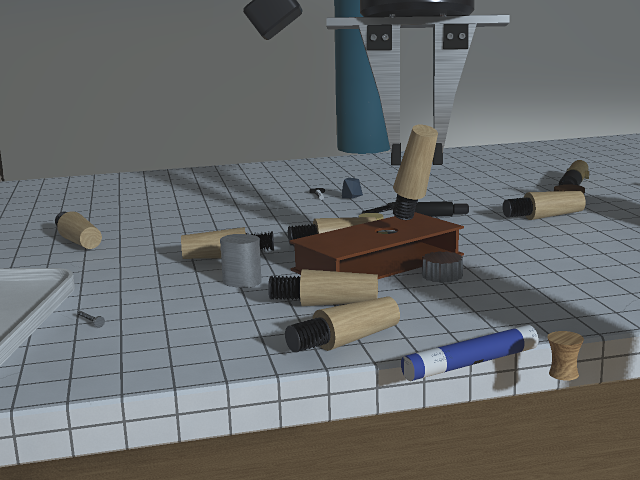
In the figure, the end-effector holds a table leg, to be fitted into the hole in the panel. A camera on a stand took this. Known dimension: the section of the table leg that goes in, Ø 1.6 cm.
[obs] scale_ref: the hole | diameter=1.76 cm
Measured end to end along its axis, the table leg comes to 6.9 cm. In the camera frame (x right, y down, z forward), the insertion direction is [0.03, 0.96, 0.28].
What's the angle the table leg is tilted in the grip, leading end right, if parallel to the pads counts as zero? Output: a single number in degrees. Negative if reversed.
-12
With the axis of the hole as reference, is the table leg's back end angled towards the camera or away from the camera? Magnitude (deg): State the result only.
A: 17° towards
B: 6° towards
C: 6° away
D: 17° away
A
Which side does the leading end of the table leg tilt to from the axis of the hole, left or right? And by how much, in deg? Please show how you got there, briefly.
Leading end at [402, 214]
50 mm back along its center line: [418, 155]
If it were straight, that would be at [402, 146]
The difference has a component of 15.8 px right
At about 1.43 px/mm, that's 15.8 / 1.43 = 11.0 mm
Its back end leans asin(11.0 / 50) = 13° that way, so its leading end points left
Final answer: 13° left
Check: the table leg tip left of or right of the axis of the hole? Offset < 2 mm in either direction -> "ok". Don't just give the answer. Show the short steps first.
Leading end at [402, 214], hole at [386, 230]
Gap along the axis ≈ 13.6 mm
Pushed straight in, it lands at [403, 232]
Its miss has a component of 16.4 px right
Scale that way ≈ 1.36 px/mm
Offset = 16.4 / 1.36 = 12.1 mm
Final answer: Right
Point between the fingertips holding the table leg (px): [416, 165]
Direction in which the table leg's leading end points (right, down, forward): [-0.17, 0.81, 0.56]
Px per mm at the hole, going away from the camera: 0.4
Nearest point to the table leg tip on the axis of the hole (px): [386, 212]
